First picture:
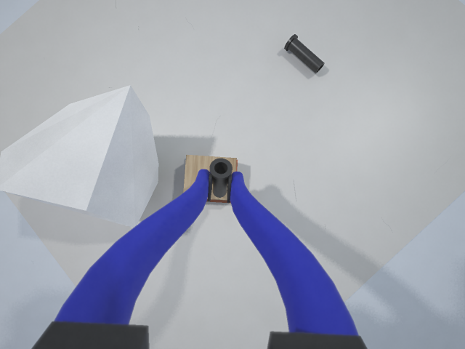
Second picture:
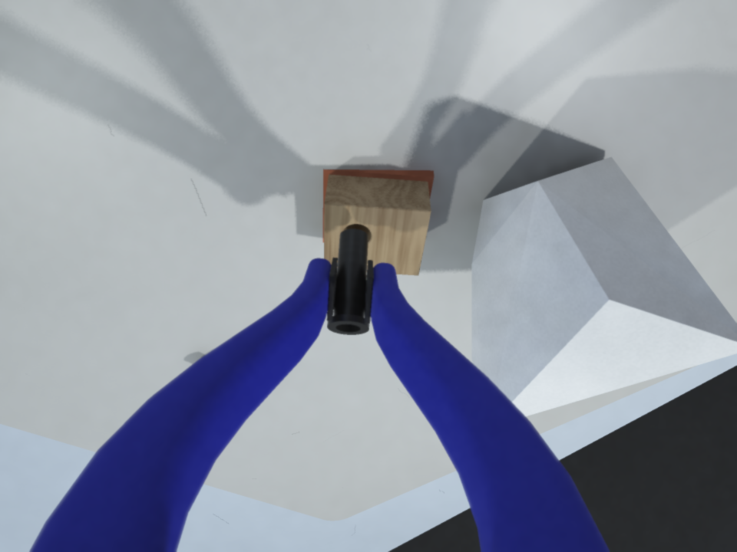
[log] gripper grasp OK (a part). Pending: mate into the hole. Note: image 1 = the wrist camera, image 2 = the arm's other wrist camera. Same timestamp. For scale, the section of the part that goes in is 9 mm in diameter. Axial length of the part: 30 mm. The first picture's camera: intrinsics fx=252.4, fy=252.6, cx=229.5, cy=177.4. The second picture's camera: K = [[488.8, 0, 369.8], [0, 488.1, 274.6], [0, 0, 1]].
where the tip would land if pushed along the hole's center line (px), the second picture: (355, 219)
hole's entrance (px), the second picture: (356, 236)
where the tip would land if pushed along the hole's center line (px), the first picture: (219, 191)
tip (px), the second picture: (354, 236)
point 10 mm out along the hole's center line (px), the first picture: (219, 180)
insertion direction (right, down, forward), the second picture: [0.02, -0.69, 0.72]

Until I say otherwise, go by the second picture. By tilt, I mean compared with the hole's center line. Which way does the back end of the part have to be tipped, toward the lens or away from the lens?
Toward the lens

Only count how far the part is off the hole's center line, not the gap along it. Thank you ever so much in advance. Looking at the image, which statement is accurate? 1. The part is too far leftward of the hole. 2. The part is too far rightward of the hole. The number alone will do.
1

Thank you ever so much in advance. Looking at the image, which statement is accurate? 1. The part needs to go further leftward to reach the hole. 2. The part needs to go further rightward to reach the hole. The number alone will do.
2
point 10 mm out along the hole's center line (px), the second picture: (355, 255)
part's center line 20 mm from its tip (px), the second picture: (350, 295)
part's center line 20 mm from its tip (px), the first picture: (220, 176)

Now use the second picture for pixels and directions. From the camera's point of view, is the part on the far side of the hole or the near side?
The near side

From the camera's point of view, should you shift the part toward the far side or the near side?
The far side
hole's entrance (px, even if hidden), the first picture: (219, 181)
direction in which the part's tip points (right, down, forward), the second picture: [0.04, -0.90, 0.43]
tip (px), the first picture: (219, 191)

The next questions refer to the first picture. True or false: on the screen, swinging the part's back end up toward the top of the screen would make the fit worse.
True

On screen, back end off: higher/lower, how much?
Higher, 21°
